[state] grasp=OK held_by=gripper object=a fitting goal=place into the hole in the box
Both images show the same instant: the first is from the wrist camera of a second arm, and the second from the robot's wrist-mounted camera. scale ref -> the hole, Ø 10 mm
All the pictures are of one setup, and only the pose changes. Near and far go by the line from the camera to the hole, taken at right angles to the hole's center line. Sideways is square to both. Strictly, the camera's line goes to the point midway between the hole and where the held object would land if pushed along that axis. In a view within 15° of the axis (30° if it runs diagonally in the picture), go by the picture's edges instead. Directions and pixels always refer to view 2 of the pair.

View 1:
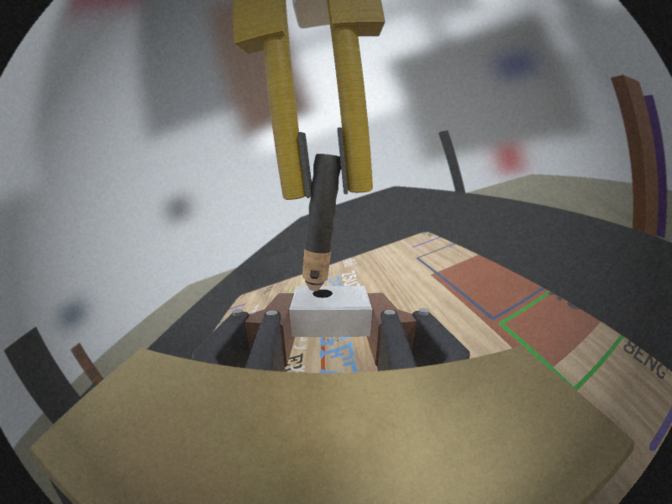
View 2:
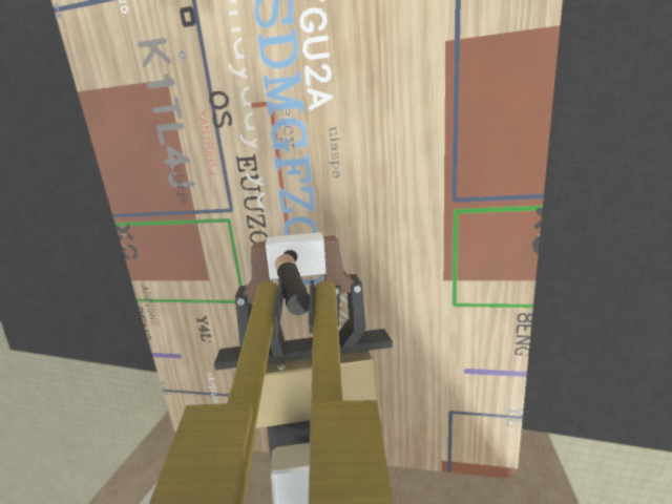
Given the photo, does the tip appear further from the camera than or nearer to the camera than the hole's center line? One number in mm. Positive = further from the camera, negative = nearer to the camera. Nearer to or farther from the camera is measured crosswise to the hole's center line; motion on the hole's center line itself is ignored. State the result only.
1.0

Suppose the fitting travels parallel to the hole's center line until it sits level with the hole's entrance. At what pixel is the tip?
[283, 258]

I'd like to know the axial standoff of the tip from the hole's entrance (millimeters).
2.9

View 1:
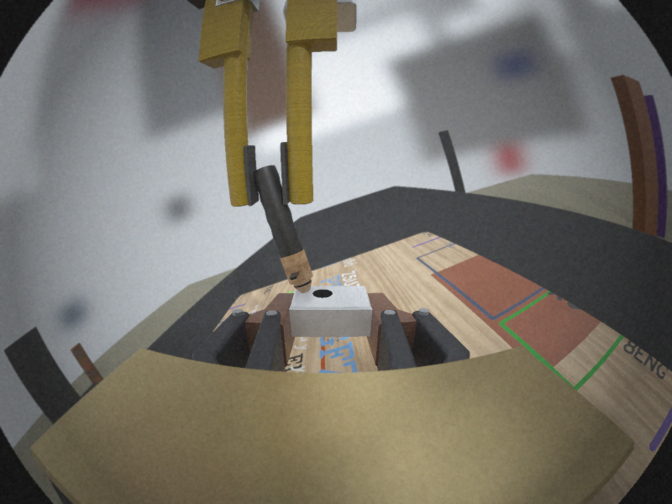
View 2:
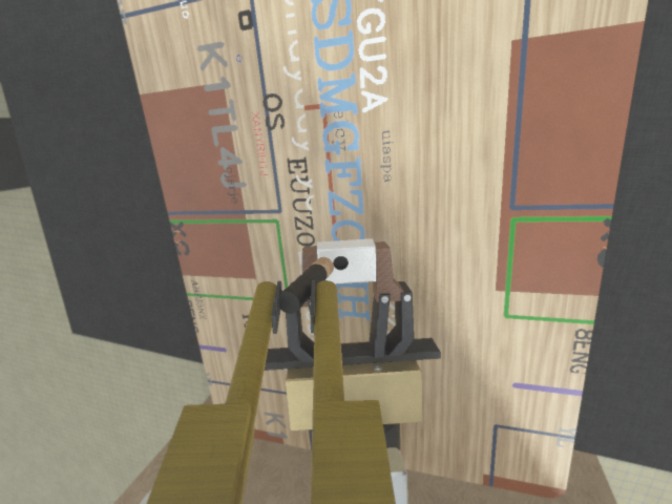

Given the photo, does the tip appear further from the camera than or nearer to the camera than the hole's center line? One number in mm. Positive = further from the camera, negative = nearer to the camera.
-1.0

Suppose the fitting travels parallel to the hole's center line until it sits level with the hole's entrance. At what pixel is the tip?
[327, 262]

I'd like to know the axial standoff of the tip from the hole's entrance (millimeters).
0.9

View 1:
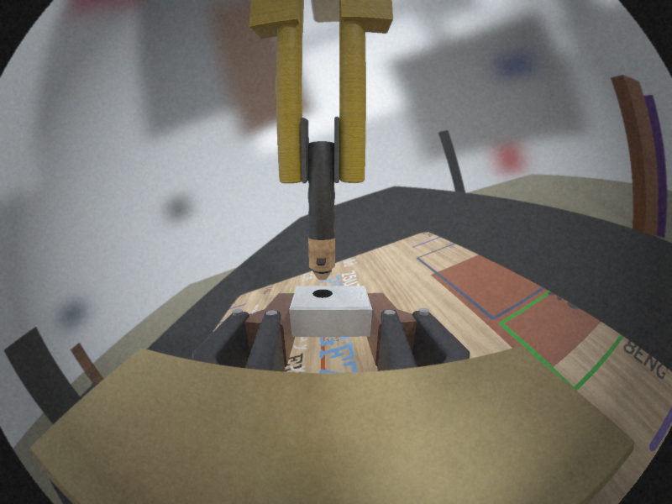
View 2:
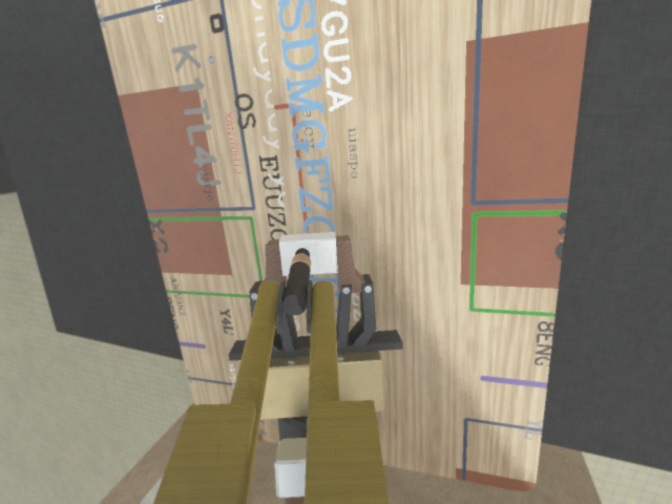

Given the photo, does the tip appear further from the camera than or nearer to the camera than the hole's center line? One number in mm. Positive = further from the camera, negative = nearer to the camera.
0.0

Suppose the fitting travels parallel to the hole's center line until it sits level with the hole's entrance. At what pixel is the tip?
[302, 255]

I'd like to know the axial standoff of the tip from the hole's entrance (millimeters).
8.3

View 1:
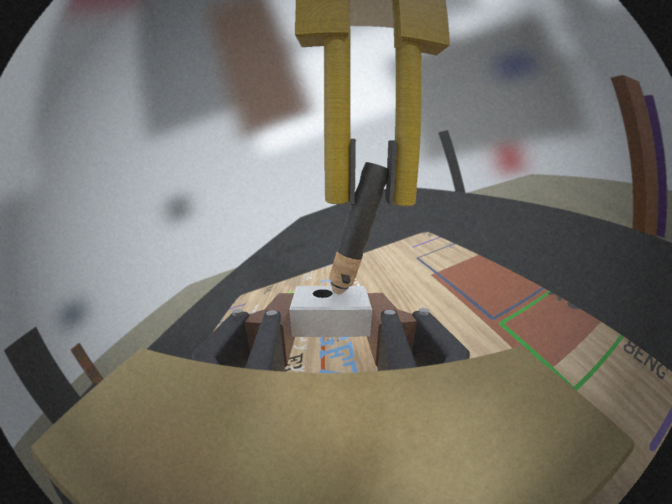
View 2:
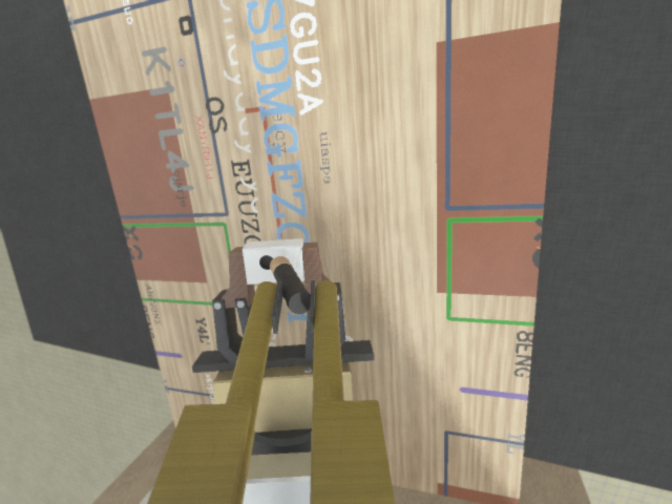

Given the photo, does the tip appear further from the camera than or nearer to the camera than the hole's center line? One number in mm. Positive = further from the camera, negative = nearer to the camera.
-3.2

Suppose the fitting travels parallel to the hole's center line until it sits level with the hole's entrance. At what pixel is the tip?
[278, 261]

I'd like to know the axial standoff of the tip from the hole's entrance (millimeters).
0.8

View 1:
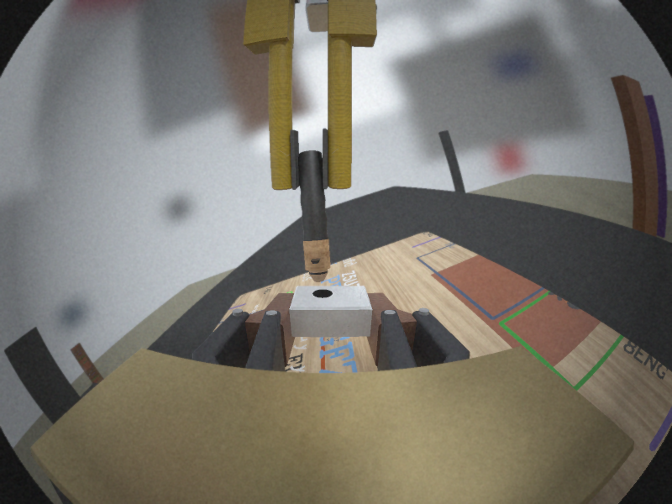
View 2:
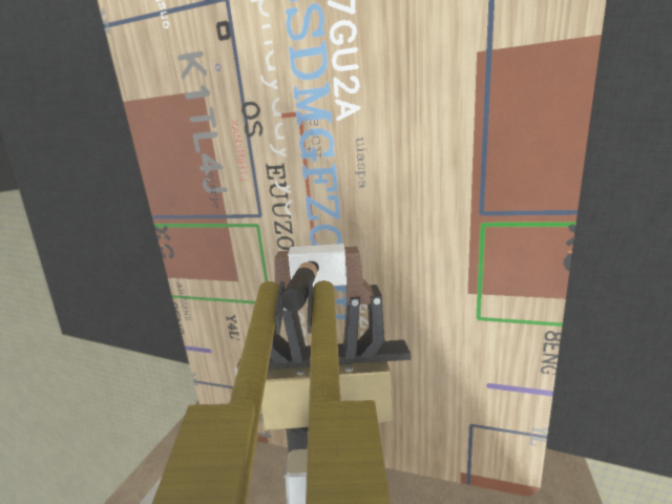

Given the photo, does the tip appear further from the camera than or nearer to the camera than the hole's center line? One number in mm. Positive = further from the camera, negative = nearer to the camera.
-1.3

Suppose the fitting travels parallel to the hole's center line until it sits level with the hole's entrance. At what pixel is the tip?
[308, 265]

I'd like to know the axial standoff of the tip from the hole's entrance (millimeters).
6.2

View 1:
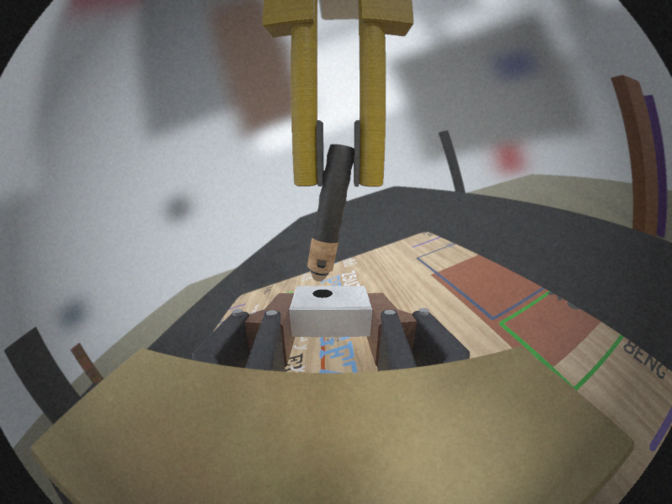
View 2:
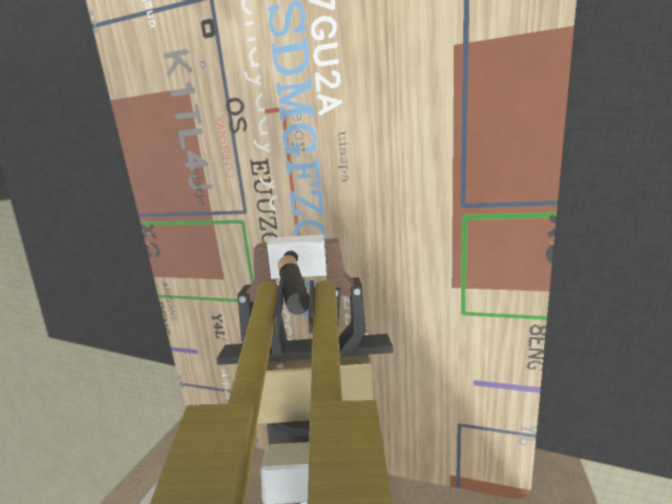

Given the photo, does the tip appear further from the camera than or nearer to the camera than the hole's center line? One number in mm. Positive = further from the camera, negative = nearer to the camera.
0.7

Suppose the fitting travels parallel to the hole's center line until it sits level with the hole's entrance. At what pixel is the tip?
[287, 257]

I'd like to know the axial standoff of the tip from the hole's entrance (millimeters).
7.7
